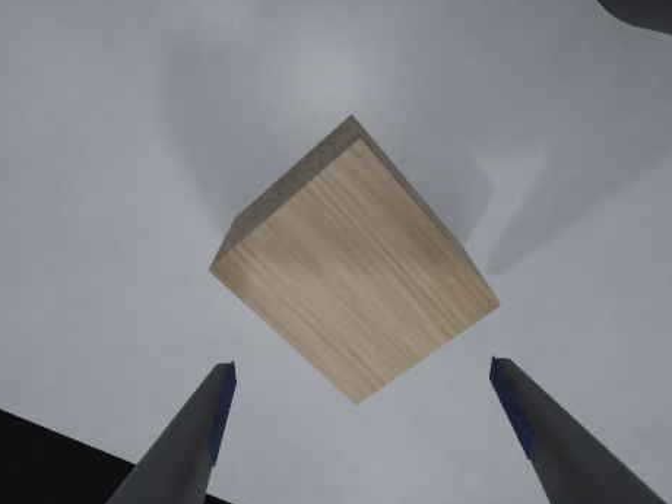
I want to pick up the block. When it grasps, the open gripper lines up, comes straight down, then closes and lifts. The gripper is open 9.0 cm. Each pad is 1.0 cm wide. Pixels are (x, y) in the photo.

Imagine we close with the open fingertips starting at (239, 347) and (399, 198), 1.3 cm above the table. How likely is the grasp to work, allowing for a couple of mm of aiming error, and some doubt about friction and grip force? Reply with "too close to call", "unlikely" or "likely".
unlikely
